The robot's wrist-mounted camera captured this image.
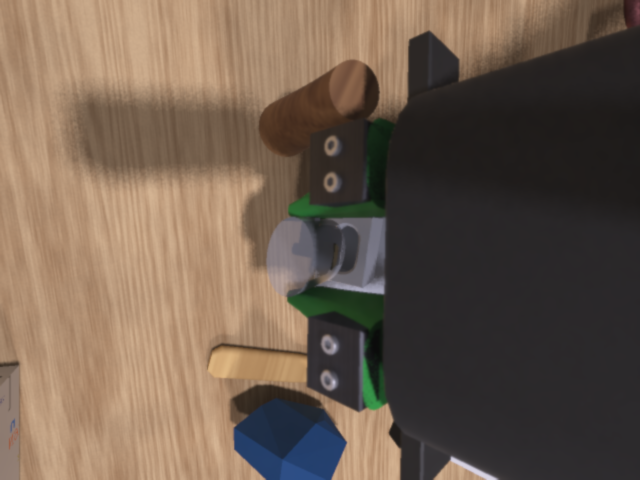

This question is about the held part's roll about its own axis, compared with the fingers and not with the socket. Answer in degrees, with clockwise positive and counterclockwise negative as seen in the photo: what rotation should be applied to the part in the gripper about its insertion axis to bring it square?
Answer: -8°
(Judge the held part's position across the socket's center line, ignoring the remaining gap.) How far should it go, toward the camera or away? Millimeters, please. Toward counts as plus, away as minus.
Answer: +2.1 mm
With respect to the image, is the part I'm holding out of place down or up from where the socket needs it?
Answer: up
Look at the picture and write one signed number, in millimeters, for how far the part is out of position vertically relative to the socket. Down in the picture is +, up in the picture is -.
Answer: -0.9 mm
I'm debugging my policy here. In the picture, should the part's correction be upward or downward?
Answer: Downward
